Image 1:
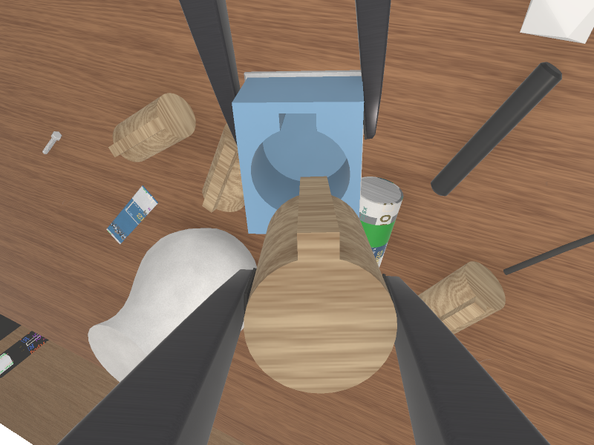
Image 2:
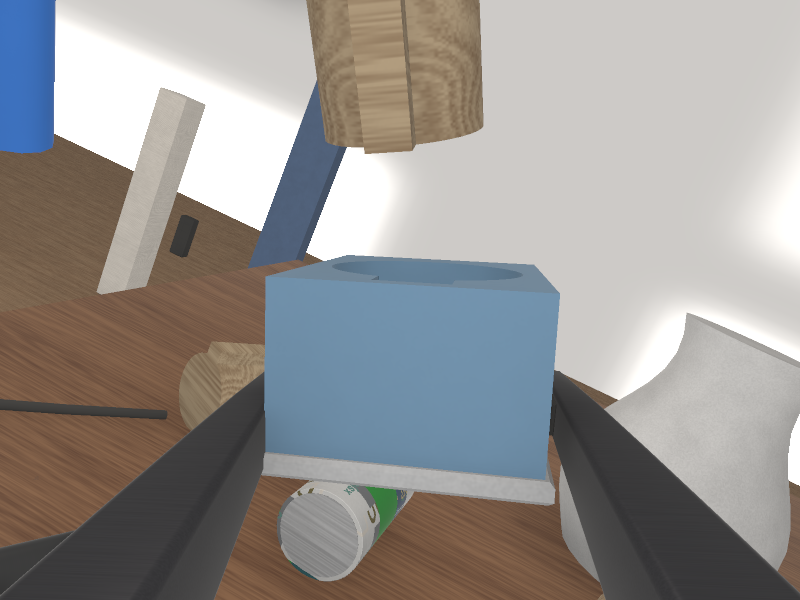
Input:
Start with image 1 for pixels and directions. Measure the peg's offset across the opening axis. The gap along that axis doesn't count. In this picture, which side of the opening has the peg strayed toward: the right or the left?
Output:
It has strayed toward the right.
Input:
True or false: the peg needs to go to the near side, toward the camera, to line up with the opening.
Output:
True
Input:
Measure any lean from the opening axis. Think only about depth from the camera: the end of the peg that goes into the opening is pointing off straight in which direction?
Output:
Away from the camera
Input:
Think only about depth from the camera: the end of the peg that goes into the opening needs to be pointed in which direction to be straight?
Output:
Toward the camera
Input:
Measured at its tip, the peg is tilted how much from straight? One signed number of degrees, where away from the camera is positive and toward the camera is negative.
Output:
+18°
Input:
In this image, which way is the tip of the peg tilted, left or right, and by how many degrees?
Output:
Left, 2 degrees
